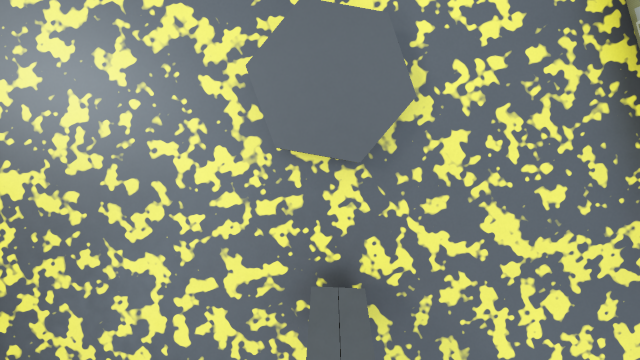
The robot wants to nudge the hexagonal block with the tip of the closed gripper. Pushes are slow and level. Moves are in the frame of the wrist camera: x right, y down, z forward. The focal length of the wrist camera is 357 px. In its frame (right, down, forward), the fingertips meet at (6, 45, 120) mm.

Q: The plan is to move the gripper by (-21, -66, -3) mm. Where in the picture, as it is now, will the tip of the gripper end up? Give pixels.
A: (271, 117)

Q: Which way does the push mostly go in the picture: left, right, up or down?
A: up

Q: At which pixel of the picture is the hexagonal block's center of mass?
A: (330, 84)

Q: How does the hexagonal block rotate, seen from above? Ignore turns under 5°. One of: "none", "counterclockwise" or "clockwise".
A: clockwise
